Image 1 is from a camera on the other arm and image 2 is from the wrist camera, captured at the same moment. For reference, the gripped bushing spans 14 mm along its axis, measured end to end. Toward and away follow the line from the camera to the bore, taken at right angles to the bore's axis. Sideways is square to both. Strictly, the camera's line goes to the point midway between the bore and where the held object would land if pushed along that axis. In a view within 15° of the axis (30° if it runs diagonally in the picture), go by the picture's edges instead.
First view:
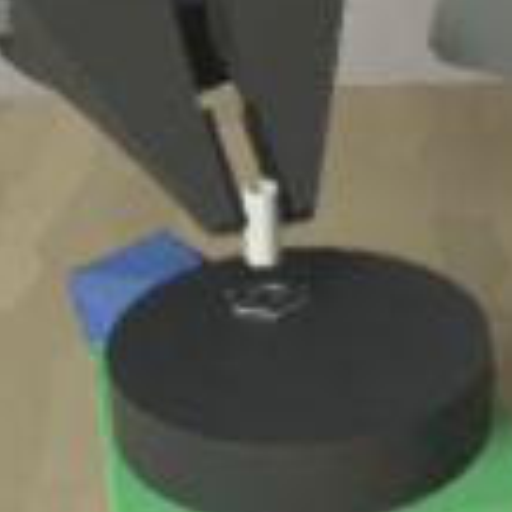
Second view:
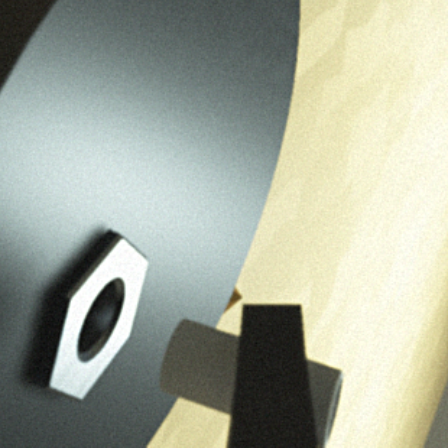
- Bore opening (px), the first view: (267, 293)
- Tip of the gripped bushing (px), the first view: (263, 256)
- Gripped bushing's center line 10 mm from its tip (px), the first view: (261, 209)
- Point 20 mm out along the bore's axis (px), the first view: (260, 193)
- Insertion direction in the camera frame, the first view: [0.09, 0.94, 0.33]
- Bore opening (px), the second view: (102, 319)
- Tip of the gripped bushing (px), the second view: (174, 354)
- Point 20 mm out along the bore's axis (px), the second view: (306, 414)
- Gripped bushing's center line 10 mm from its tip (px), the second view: (283, 391)
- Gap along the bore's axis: 7.5 mm
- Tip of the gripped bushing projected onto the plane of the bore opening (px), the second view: (102, 320)
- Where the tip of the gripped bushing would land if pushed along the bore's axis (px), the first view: (266, 293)

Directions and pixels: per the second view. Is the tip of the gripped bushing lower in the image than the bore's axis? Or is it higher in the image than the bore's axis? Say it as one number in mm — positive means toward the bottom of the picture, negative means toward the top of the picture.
0.1

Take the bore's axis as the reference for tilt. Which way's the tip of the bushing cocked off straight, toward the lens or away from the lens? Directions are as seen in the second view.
Toward

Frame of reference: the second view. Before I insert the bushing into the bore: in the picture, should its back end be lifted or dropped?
Dropped
